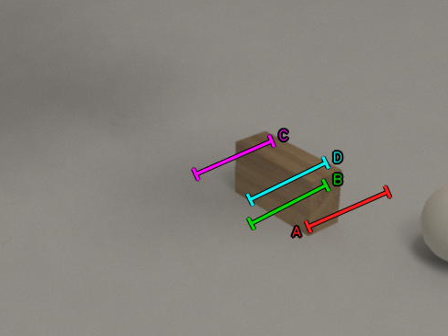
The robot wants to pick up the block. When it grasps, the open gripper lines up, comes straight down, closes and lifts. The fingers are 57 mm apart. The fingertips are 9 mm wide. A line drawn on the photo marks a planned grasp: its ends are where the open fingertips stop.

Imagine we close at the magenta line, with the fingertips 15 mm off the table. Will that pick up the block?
No.
